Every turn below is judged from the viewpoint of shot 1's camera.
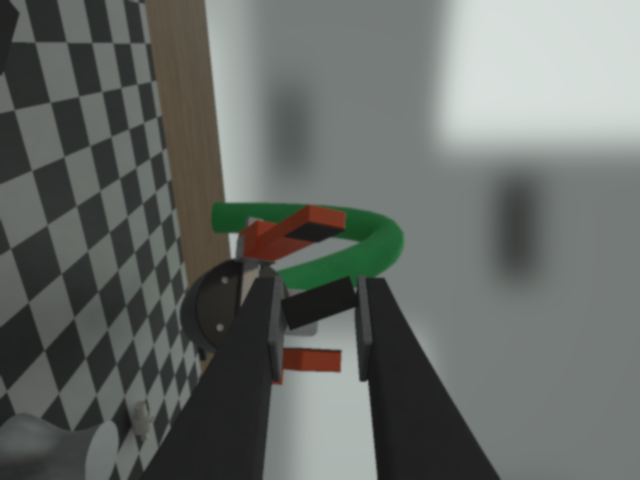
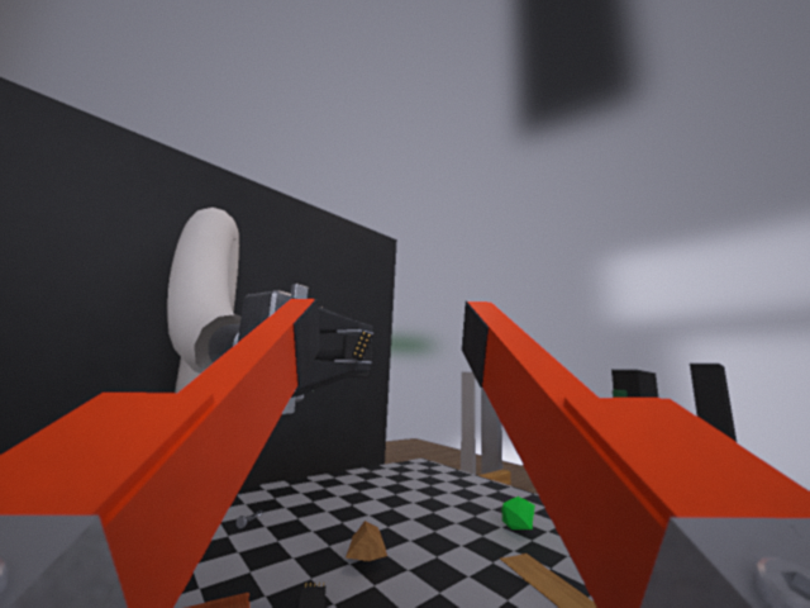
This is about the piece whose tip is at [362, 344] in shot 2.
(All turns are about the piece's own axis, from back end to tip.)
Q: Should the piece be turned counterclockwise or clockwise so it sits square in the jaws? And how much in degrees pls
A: clockwise, 19°
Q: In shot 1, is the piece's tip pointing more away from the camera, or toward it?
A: away
